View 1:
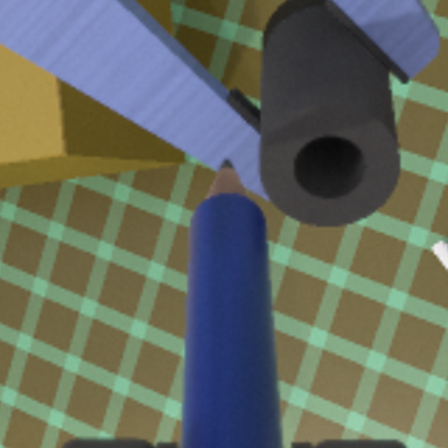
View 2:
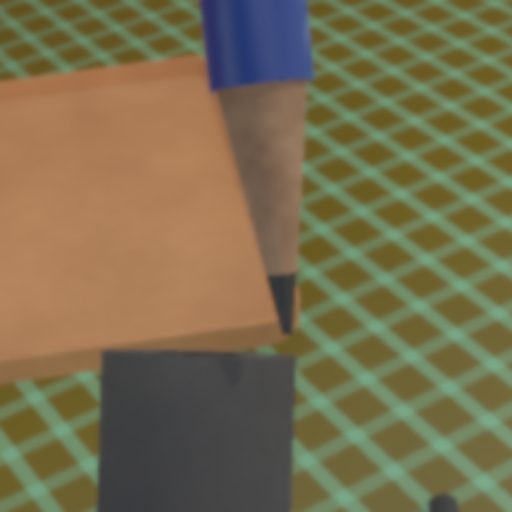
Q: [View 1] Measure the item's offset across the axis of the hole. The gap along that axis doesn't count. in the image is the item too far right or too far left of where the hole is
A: too far left
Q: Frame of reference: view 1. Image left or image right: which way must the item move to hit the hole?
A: Image right
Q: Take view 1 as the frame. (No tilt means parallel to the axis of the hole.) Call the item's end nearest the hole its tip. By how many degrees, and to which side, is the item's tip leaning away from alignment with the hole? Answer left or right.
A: 2 degrees, left
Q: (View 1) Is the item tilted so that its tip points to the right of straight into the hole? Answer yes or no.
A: no
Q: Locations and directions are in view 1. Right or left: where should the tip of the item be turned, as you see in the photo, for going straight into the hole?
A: right
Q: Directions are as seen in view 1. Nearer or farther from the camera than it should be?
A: nearer
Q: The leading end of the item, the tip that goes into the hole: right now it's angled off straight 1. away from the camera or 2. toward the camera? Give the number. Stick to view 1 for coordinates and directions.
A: 1
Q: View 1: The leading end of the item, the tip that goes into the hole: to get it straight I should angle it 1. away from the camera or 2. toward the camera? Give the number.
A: 2
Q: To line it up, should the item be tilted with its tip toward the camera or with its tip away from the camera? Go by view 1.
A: Tilt it 9° with its tip toward the camera.
